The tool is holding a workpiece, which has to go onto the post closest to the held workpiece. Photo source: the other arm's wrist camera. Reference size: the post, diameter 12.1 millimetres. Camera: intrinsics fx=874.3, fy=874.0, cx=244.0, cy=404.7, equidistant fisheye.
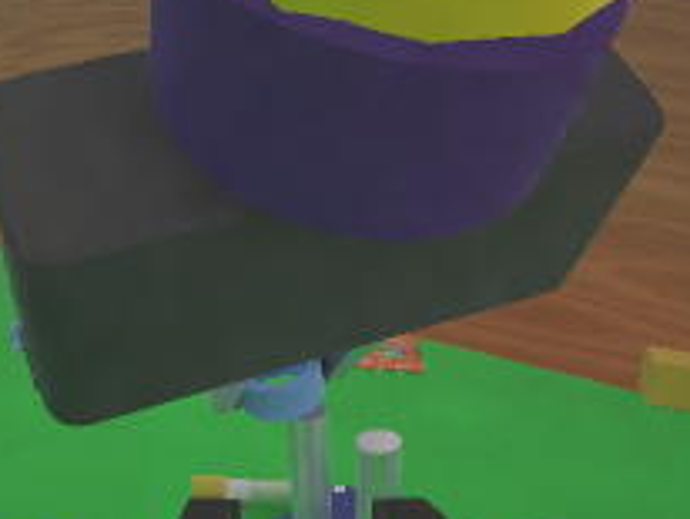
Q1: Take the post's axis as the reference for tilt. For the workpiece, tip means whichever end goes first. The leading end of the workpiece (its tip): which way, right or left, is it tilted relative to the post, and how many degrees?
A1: Right, 6°

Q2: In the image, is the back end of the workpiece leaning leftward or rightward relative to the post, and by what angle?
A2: Leftward, 6°

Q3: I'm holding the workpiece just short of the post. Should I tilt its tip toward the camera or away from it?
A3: Toward the camera.

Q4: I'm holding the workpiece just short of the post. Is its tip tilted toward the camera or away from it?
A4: Away from the camera.

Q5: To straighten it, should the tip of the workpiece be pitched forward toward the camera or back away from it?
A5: The tip should be pitched forward toward the camera.

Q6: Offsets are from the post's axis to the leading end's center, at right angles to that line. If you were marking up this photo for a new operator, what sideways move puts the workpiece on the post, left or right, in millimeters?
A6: Right, 7 mm

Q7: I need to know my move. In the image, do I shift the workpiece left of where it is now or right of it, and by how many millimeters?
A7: Right of it, 7 mm

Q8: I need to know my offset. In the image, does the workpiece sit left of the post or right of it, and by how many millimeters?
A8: Left of it, 7 mm

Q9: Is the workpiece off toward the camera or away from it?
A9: away

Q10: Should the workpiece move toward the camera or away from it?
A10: toward
